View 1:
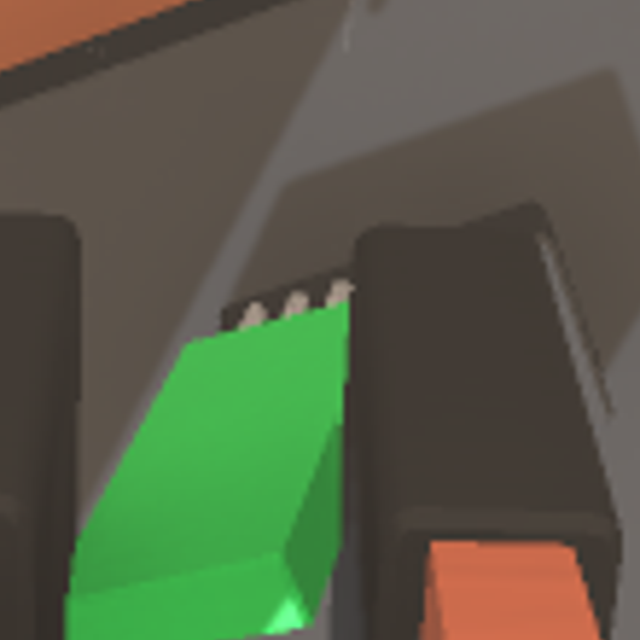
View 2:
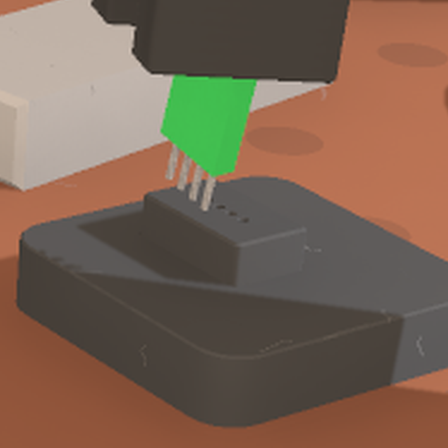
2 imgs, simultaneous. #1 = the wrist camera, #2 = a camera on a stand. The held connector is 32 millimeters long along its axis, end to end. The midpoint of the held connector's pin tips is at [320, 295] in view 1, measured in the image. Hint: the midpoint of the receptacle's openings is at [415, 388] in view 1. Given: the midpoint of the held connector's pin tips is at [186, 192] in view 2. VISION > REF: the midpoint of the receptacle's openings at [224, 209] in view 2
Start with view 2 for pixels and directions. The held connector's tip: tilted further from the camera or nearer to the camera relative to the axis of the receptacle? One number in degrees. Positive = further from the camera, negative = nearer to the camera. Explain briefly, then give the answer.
Tip at [186, 192]
10 mm back along its center line: [202, 127]
If it were straight, that would be at [193, 120]
The difference has a component of 4.4 px nearer to the camera
At about 2.74 px/mm, that's 4.4 / 2.74 = 1.6 mm
Its rear end leans asin(1.6 / 10) = 9° that way, so its tip points further from the camera
So: 9

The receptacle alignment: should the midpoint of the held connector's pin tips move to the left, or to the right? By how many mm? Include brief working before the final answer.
Tip at [186, 192], receptacle at [224, 209]
Gap along the axis ≈ 5.0 mm
Pushed straight in, it lands at [183, 228]
Its miss has a component of 39.6 px to the left
Scale that way ≈ 7.54 px/mm
Offset = 39.6 / 7.54 = 5.3 mm
So: 5.3 mm right

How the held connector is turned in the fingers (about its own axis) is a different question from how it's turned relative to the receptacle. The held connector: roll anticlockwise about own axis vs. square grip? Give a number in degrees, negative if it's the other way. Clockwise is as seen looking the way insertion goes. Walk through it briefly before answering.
Across its tip, its midline runs from [167, 175] to [206, 210]
Square in the fingers, that would run from [178, 175] to [194, 211]
So it's rolled about 24° anticlockwise
So: 24

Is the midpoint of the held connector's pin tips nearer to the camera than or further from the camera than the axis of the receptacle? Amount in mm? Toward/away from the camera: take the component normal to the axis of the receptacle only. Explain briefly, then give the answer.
View 2: tip at [186, 192], receptacle at [224, 209]
View 1: tip at [320, 295], receptacle at [415, 388]
Let g be the gap along the axis, d the offset away from view 2's camera, and s the offset to the right in view 2
s ≈ -5.3 mm
In view 2 it looks 1.7 mm out along the axis: 0.93 g + 0.38 d = 1.7
In view 1 it looks -4.5 mm across the axis (right is positive): 0.88 d - 0.47 s = -4.5
Solving: g = 5.1 mm, d = -7.9 mm
So: 7.9 mm nearer
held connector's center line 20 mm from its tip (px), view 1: [237, 478]
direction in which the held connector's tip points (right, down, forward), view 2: [-0.21, 0.76, 0.61]
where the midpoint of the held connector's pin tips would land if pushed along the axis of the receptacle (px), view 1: [320, 261]

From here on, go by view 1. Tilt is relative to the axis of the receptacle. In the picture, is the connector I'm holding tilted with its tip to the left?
No

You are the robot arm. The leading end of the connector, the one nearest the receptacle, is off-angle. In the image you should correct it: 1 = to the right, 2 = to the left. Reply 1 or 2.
2

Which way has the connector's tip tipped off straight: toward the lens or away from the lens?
Toward the lens, by 3°.

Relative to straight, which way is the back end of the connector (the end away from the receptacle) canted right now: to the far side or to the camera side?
Far side
